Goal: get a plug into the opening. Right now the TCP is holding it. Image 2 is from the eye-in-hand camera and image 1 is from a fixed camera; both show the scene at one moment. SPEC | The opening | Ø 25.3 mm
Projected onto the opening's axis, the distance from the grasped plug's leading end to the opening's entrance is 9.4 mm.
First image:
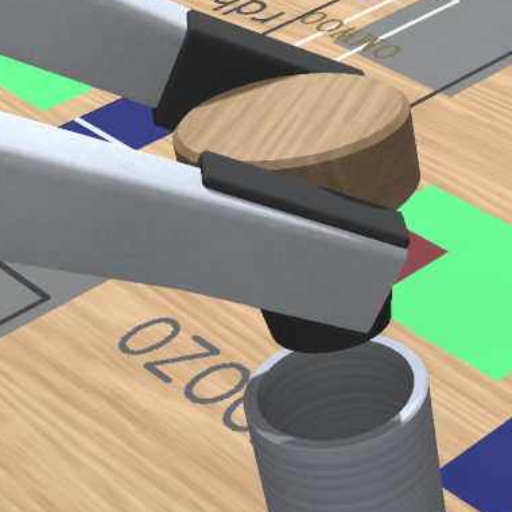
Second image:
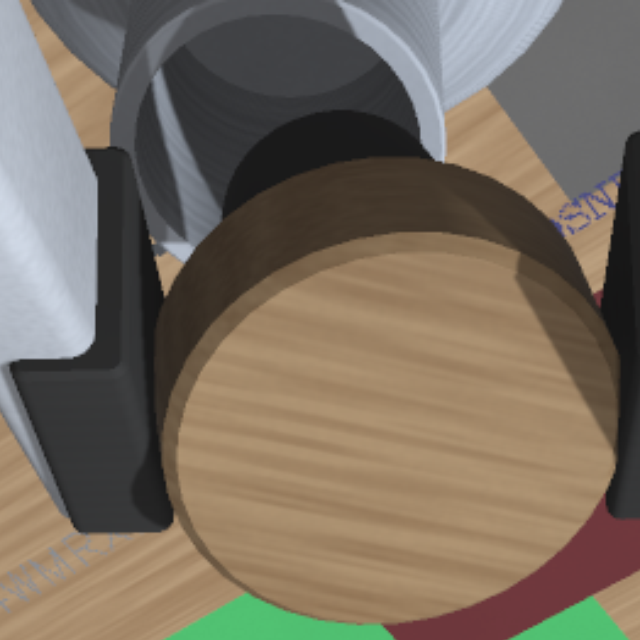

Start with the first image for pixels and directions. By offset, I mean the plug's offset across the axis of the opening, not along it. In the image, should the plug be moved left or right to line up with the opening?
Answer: Left
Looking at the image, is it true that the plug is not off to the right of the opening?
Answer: No
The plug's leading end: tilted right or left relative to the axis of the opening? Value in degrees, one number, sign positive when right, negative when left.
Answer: 1
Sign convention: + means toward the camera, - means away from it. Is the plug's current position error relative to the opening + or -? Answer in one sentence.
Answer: The error is -.
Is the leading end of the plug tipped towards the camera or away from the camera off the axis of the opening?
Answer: Towards
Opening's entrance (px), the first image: (335, 387)
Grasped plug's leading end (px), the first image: (331, 322)
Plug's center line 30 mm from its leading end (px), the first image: (297, 147)
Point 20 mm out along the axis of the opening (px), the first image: (317, 287)
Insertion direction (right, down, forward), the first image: [0.03, 0.76, 0.65]
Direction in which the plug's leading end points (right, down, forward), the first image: [0.07, 0.84, 0.53]
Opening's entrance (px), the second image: (278, 149)
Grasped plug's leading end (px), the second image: (334, 214)
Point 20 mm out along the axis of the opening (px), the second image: (271, 269)
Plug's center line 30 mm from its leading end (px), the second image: (388, 409)
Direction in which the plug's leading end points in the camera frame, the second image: [-0.15, -0.65, 0.74]
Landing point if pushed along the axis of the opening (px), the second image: (335, 159)
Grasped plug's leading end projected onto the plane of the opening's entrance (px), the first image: (339, 367)
